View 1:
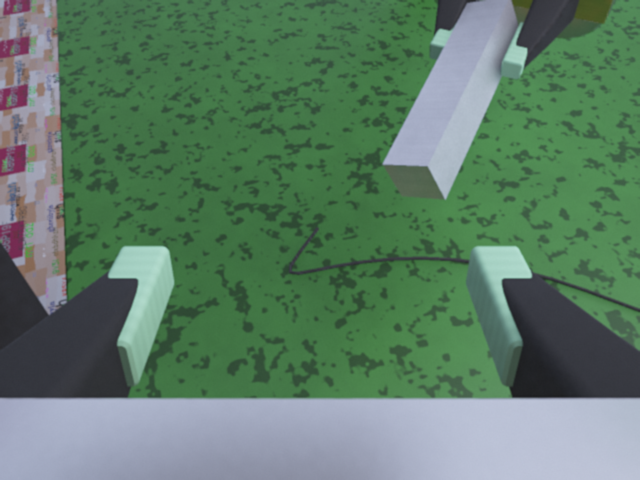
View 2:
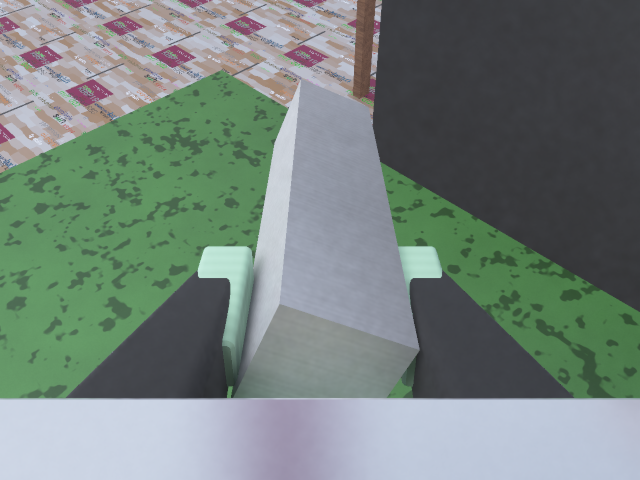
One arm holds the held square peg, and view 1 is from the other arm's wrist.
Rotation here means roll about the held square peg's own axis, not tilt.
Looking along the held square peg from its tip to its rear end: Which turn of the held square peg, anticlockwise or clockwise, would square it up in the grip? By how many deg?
clockwise, 23°

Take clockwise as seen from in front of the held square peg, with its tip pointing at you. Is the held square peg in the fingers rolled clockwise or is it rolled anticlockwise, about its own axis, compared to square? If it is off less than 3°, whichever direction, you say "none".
anticlockwise

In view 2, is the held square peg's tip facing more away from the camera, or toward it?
away

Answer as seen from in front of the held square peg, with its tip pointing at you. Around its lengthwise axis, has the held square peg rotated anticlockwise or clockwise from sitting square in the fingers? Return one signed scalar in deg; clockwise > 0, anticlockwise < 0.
-23

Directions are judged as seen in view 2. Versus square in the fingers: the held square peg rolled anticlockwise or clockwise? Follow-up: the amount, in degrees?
clockwise, 23°
